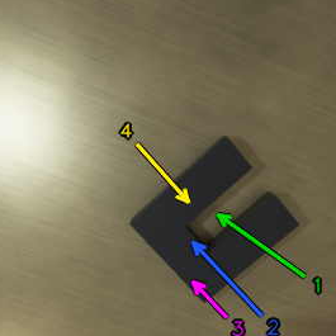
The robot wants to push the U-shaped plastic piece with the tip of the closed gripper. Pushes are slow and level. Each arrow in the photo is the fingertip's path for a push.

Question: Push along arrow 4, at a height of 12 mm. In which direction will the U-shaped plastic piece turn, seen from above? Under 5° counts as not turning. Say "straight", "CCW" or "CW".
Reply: straight
